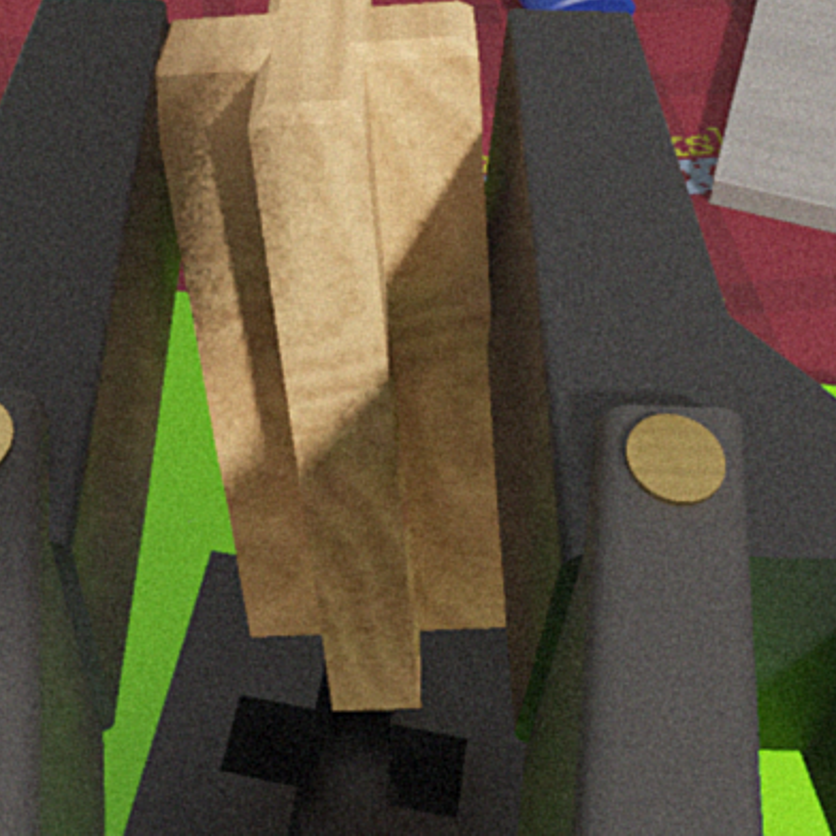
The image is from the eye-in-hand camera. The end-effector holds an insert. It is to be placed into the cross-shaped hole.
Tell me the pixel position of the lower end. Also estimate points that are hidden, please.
(378, 605)

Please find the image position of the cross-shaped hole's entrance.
(344, 754)

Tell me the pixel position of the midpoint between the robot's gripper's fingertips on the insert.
(334, 125)

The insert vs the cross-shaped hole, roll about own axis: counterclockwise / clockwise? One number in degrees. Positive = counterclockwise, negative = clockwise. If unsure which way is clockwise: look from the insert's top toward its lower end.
10

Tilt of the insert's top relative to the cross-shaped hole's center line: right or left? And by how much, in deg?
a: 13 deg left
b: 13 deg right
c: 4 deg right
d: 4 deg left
d

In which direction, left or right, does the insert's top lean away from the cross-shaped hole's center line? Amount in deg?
Left, 4 deg

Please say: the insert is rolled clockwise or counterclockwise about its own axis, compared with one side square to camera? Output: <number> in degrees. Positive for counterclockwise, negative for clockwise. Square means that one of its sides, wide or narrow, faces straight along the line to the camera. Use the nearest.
-6

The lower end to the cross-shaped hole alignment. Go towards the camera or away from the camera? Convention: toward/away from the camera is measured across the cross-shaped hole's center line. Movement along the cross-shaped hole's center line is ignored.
Towards

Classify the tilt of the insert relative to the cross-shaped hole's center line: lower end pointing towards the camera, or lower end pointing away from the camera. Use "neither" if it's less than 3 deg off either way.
Towards

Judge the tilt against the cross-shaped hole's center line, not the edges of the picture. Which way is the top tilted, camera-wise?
Away from the camera.
